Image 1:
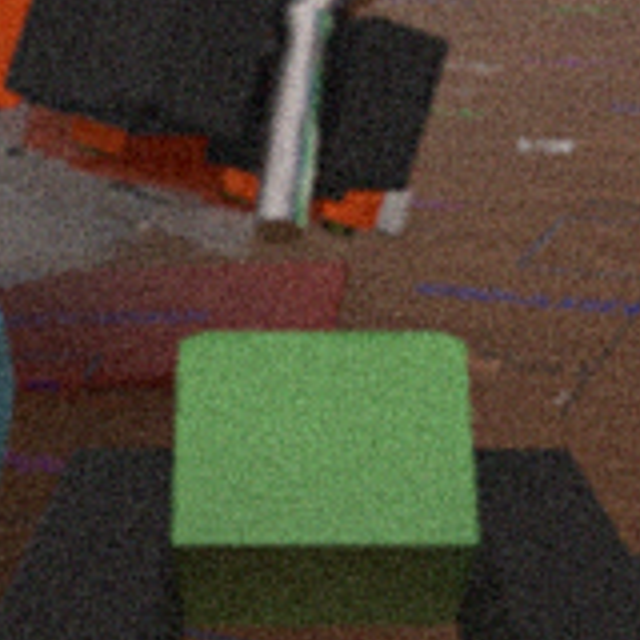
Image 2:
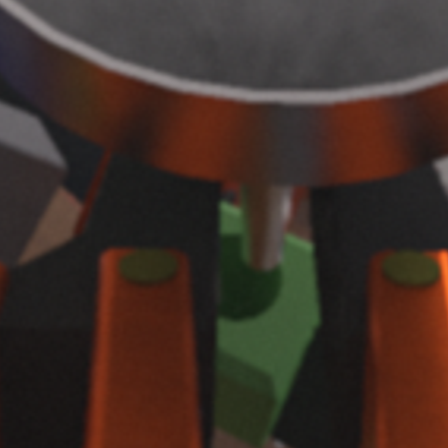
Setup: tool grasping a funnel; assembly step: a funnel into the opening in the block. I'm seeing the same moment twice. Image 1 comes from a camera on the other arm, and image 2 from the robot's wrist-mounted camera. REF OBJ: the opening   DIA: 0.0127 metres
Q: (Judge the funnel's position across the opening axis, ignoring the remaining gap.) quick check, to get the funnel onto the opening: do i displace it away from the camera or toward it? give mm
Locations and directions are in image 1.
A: toward the camera, 3.8 mm
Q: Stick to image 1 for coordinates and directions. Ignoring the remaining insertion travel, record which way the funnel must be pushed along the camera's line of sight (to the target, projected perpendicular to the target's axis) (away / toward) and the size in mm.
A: Toward, 3.8 mm
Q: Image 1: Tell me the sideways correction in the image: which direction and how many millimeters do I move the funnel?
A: Right, 3.7 mm
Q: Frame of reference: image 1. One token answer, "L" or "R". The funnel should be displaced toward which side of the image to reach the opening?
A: R
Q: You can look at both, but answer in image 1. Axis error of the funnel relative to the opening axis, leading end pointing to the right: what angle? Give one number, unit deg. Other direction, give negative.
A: -5
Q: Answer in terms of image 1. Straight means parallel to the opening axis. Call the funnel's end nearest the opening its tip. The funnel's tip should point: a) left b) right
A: b
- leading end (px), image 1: [279, 231]
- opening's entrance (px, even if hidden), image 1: [320, 373]
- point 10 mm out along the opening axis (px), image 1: [318, 275]
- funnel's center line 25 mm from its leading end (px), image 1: [301, 32]
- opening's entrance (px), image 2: [235, 276]
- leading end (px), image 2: [262, 250]
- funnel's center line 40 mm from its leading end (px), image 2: [272, 45]
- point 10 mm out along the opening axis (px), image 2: [243, 239]
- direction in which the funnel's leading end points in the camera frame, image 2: [-0.02, 0.68, 0.73]
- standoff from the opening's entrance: 17.0 mm
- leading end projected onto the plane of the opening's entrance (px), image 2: [247, 312]
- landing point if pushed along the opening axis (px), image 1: [279, 391]
